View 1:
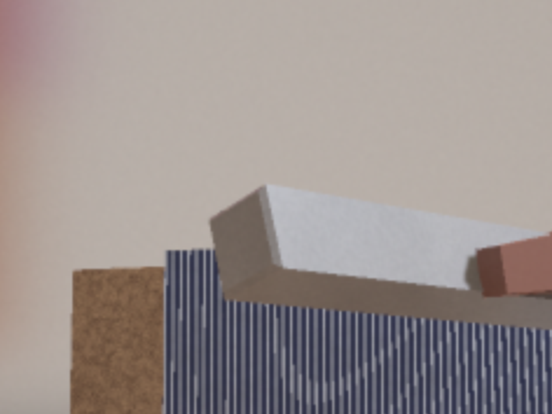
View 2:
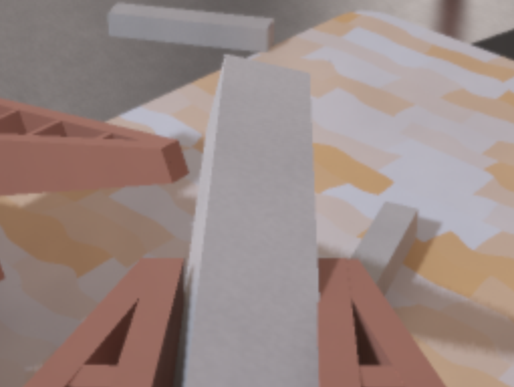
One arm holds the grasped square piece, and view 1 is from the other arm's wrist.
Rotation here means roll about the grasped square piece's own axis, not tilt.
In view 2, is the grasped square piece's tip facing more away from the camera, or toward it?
Away
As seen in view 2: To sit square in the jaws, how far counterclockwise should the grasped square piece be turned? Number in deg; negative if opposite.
14
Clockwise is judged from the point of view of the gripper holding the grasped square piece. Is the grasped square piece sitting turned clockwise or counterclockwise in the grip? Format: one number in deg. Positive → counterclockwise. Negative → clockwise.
-14
